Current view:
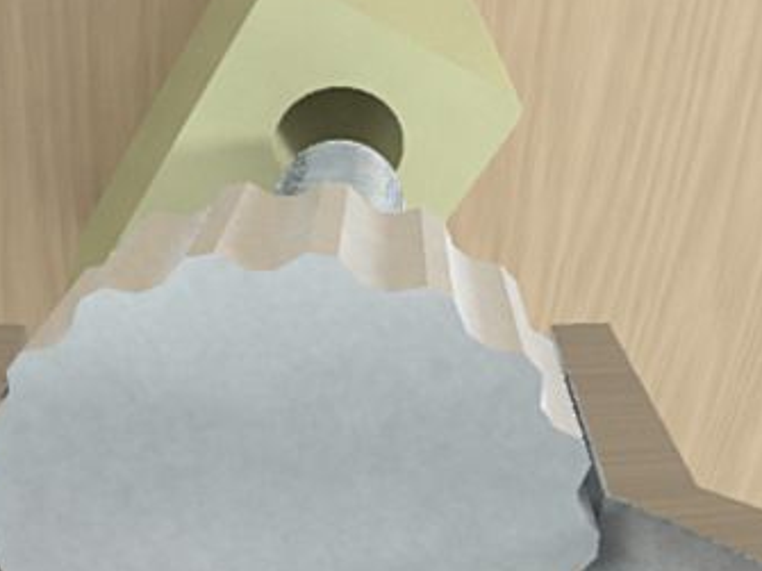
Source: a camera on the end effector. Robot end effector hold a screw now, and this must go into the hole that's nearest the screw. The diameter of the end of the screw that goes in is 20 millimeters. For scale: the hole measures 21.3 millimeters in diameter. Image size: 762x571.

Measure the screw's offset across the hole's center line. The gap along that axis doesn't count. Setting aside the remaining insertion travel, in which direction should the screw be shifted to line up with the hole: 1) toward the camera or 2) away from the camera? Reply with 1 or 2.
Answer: 1
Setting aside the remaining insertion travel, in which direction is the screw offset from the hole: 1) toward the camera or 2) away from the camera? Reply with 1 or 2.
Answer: 2
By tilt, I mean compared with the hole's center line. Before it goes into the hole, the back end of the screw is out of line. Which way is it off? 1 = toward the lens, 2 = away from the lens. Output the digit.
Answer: 1
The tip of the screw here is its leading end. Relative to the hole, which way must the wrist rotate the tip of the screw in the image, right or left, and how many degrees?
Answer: Left, 4 degrees
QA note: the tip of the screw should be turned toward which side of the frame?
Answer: Left
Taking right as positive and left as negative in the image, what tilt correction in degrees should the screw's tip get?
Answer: -4°
